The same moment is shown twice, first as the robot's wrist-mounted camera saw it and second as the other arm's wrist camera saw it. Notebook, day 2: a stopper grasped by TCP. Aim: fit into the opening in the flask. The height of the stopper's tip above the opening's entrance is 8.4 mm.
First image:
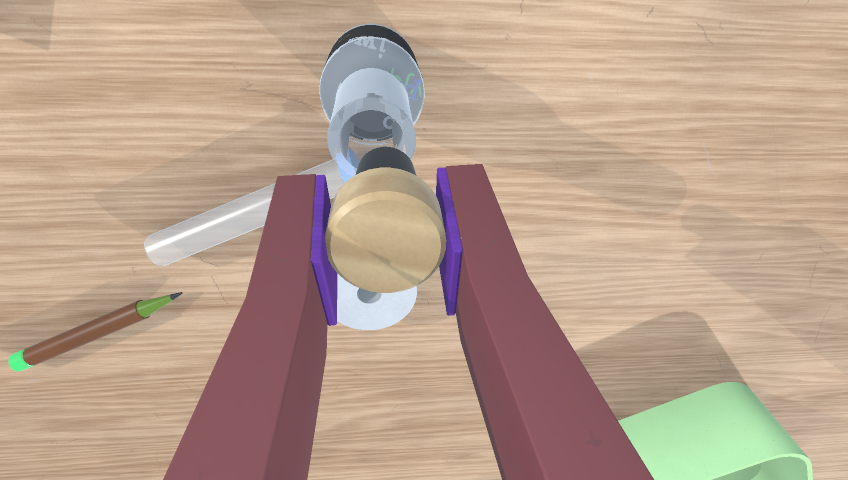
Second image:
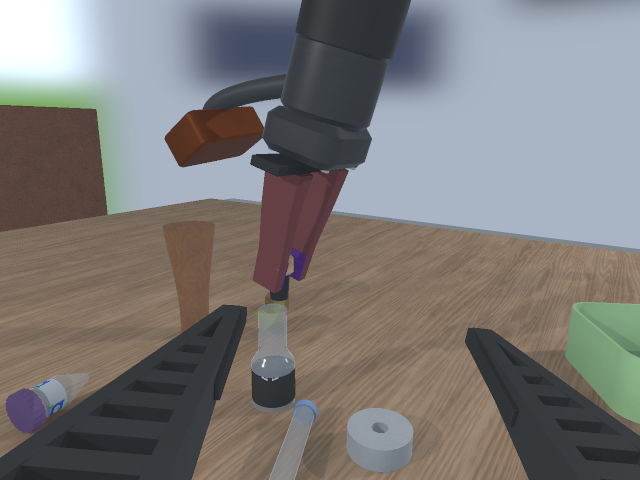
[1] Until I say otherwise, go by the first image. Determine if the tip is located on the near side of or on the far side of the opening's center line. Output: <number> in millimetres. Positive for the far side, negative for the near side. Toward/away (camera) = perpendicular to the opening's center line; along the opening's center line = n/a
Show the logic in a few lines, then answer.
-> The first image: tip at (386, 173), opening at (372, 142)
The second image: tip at (279, 297), opening at (272, 308)
Let g be the gap along the axis, d the offset away from the first image's camera, and s the offset to the right in the first image
s ≈ 2.9 mm
In the first image it looks 6.7 mm out along the axis: 0.34 g + 0.94 d - 0.04 s = 6.7
In the second image it looks 7.7 mm out along the axis: 0.92 g - 0.24 d + 0.3 s = 7.7
Solving: g = 8.5 mm, d = 4.2 mm
Answer: 4.2
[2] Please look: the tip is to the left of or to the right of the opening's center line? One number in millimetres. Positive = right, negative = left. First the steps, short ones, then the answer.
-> Tip at (386, 173), opening at (372, 142)
Gap along the axis ≈ 8.4 mm
Pushed straight in, it lands at (385, 159)
Its miss has a component of 12.8 px right
Scale that way ≈ 4.35 px/mm
Offset = 12.8 / 4.35 = 2.9 mm
Answer: 2.9
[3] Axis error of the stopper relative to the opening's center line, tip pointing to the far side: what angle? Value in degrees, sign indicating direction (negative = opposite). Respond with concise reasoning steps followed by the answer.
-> If it were straight, the stopper would be seen about 24° from end-on
It's seen about 24° from end-on
Its back end leans 24 - 24 = 0°
Answer: 0
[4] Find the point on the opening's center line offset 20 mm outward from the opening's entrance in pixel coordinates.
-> (371, 178)
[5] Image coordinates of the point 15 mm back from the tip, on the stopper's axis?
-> (386, 206)
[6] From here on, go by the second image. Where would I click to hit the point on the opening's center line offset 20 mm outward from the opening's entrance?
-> (271, 281)
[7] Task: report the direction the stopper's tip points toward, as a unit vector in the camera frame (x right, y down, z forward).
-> [-0.01, 0.96, 0.26]
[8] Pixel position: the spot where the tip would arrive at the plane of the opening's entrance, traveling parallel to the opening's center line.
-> (279, 308)
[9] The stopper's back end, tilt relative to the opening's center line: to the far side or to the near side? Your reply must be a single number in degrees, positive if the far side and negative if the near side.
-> -1
